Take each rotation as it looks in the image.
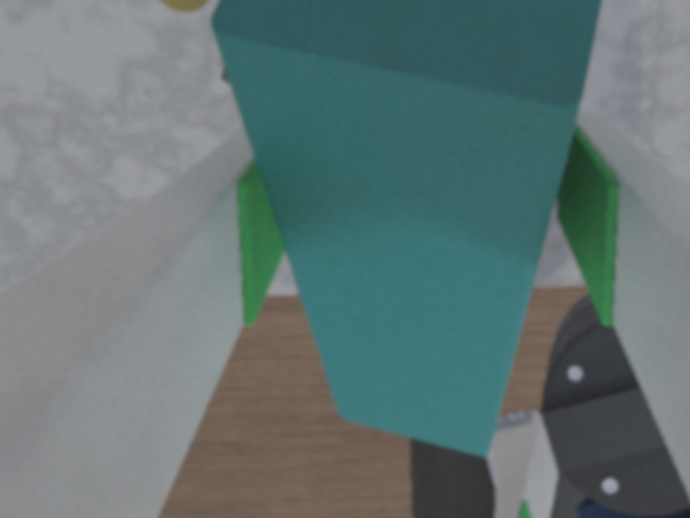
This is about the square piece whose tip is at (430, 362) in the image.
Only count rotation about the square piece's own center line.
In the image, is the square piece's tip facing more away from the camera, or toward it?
Away

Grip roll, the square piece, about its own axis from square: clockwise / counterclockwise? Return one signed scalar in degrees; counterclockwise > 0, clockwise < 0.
-14.4
